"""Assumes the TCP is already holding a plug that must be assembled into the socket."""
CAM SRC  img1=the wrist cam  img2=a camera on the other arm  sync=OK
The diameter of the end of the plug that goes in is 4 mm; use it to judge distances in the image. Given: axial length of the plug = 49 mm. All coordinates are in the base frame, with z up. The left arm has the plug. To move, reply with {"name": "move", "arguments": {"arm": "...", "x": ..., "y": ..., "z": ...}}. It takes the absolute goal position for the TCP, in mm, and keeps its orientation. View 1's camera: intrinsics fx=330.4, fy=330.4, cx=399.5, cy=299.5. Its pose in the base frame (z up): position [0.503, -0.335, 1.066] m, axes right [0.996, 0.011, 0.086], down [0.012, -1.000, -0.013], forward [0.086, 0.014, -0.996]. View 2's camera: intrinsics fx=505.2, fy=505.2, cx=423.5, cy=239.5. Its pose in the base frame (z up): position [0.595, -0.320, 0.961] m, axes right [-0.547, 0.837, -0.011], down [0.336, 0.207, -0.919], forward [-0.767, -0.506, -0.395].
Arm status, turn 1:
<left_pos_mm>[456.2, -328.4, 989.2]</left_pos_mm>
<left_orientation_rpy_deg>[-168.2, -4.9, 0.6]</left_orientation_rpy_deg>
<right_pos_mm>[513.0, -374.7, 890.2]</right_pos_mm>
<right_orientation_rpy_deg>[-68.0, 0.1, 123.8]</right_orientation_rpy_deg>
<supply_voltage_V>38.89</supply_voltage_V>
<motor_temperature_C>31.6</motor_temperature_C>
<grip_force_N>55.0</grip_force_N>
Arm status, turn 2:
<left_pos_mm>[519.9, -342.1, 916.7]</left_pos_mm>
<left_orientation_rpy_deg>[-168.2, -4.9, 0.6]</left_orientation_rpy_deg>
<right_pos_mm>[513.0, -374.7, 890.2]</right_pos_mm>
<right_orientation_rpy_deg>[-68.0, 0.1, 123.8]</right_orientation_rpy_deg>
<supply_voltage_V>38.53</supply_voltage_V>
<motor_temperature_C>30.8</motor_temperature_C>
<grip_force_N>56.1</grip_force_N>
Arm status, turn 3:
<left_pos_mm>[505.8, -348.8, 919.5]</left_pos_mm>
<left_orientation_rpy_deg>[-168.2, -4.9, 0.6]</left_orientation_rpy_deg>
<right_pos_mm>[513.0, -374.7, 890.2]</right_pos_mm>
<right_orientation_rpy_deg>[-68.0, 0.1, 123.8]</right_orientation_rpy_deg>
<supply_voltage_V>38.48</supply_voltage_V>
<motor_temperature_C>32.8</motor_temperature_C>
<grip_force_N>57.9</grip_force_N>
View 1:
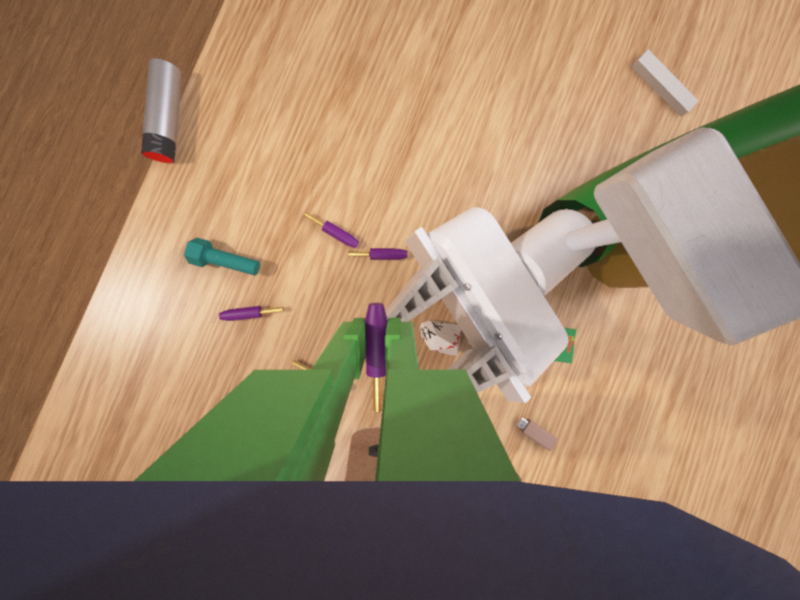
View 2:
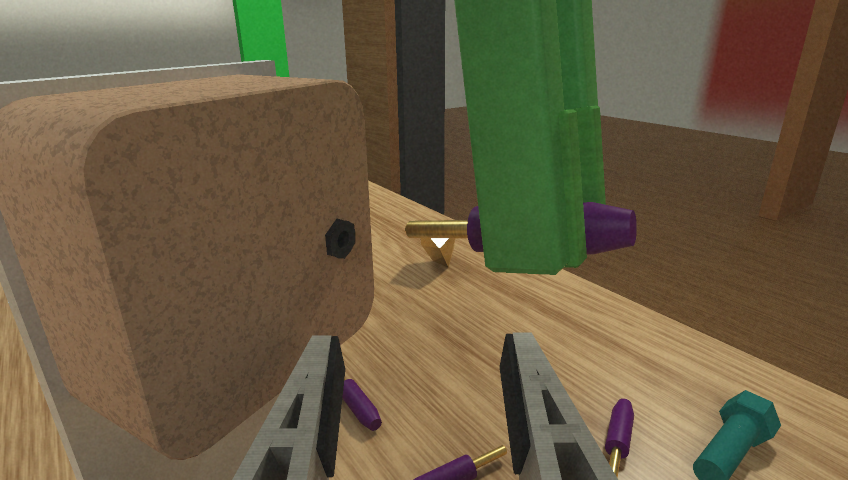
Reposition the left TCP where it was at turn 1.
{"name": "move", "arguments": {"arm": "left", "x": 456.2, "y": -328.4, "z": 989.2}}

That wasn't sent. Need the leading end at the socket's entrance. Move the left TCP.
{"name": "move", "arguments": {"arm": "left", "x": 506.7, "y": -368.6, "z": 912.8}}

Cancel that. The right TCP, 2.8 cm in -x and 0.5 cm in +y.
{"name": "move", "arguments": {"arm": "right", "x": 485.0, "y": -369.7, "z": 890.2}}

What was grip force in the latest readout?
57.9 N
